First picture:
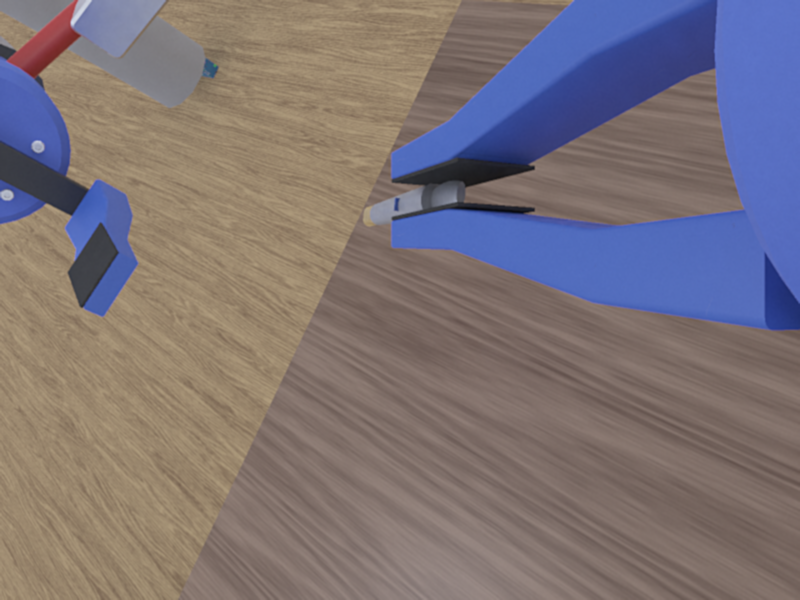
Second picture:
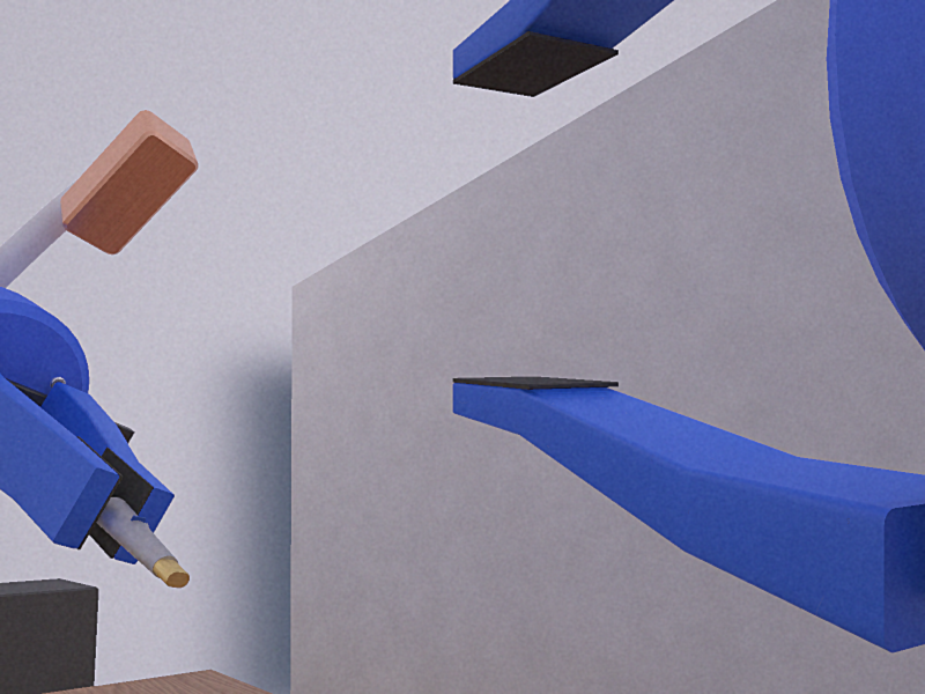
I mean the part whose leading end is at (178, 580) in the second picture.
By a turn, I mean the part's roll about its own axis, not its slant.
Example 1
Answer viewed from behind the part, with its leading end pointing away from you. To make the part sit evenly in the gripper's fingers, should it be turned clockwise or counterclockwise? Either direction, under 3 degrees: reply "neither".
Counterclockwise
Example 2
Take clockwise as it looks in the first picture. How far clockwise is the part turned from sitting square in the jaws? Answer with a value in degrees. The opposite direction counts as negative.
6
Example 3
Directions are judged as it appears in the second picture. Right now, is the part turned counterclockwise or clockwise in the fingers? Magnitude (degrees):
Counterclockwise, 6 degrees
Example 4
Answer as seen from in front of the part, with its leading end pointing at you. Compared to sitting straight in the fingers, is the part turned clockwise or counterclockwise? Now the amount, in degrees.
Counterclockwise, 6 degrees
